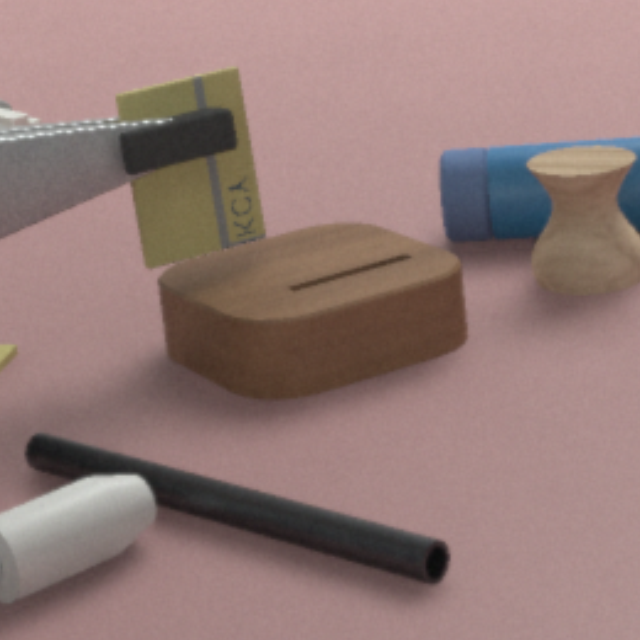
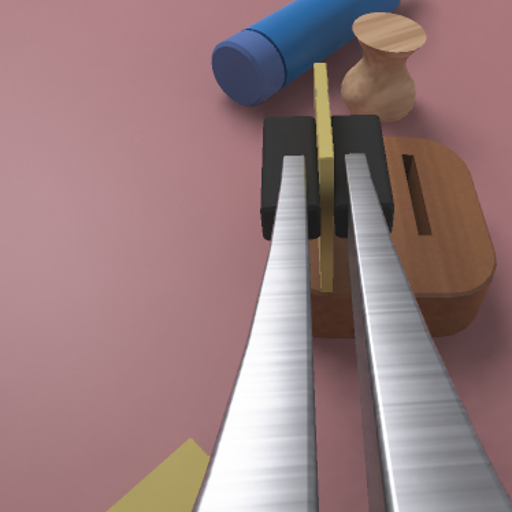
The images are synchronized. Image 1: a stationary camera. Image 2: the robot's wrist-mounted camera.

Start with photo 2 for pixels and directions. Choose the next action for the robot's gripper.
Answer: Tilt the gripped object's tail end 5.1° right, pivoting on its leading end. Shift the gripped object 16 mm right and 22 mm to the far side. Then slide it straight in.
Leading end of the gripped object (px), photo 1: [206, 252]
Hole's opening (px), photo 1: [350, 272]
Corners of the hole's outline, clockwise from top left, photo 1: [285, 287], [404, 254], [413, 257], [294, 291]
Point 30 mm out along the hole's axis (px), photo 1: [332, 107]
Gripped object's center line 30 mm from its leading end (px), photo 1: [178, 91]
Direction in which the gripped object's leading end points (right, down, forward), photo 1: [0.17, 0.98, 0.13]
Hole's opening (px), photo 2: [416, 192]
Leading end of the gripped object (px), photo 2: [323, 241]
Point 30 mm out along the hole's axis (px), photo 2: [446, 77]
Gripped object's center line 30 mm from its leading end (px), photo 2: [323, 116]
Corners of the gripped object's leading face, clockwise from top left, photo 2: [315, 196], [326, 195], [332, 292], [320, 293]
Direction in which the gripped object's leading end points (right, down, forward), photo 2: [-0.04, 0.71, 0.70]
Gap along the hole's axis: 3 mm
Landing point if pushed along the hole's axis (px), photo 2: [322, 252]
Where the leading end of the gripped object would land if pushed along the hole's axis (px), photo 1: [208, 269]
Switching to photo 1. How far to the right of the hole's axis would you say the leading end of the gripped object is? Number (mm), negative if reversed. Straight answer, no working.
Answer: -25
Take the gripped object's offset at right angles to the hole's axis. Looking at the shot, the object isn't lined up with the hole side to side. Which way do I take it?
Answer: Right
